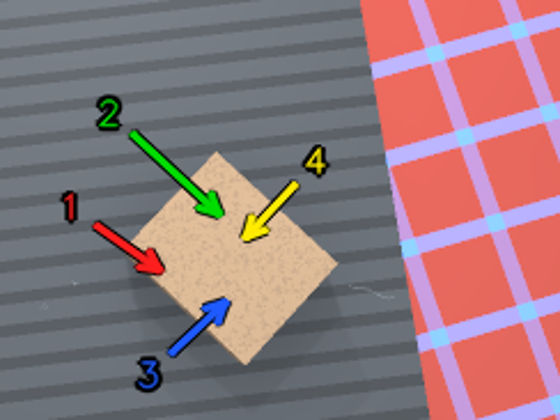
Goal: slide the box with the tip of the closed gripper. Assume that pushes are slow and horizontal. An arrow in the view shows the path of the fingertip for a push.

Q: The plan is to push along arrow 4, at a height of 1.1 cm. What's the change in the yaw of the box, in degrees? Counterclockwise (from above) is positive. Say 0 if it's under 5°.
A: 0
